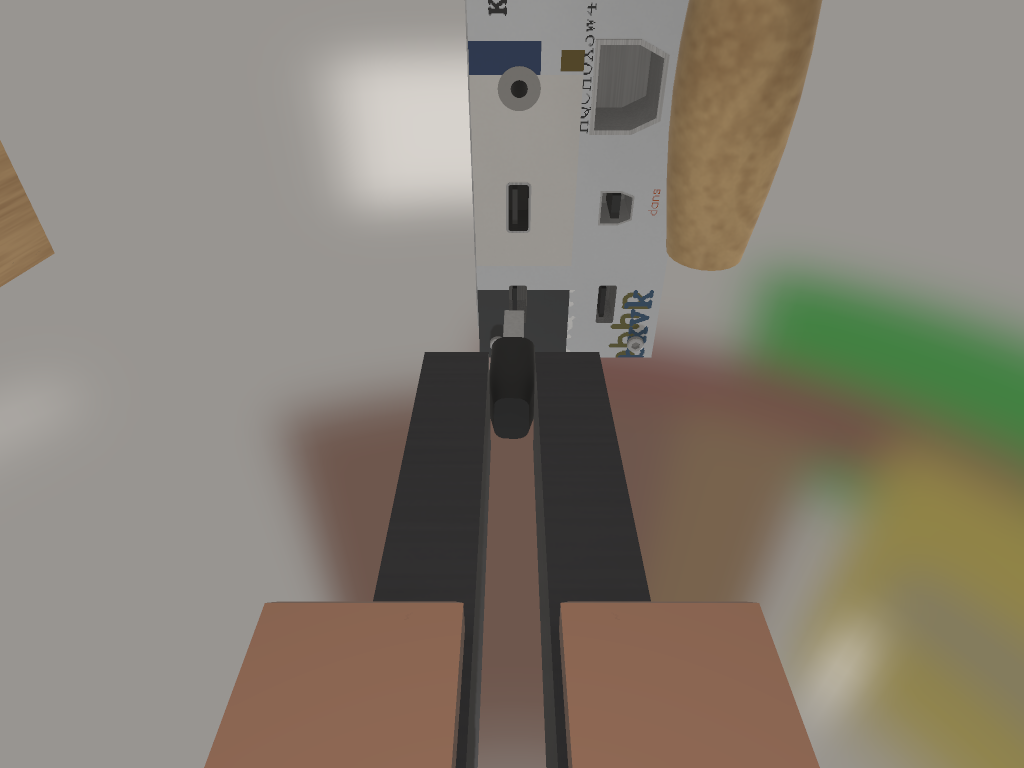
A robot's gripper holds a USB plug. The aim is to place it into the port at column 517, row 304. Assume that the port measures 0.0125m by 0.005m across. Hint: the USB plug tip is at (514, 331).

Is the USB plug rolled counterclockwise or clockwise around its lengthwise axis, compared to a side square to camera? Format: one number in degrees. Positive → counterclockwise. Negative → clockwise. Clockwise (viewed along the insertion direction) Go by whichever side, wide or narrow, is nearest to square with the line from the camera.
+1
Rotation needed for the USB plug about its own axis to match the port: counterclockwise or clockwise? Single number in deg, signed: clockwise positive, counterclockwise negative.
0
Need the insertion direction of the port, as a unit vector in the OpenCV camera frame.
[0.00, -0.64, 0.76]
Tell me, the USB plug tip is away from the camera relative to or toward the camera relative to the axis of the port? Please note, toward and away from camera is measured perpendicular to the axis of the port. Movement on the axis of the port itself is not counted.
Toward
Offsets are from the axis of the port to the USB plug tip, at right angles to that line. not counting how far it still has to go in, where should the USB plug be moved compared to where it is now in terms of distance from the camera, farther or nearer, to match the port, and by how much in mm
farther, 14.1 mm
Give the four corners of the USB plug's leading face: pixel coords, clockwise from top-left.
(504, 309), (524, 309), (523, 352), (504, 352)
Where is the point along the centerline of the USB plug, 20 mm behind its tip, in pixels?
(512, 385)
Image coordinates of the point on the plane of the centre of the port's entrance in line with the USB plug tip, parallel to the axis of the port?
(514, 260)
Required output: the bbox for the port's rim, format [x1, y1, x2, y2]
[508, 285, 527, 322]
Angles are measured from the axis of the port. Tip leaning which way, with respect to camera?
Away from the camera.
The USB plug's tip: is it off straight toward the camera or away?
Away, by 2°.
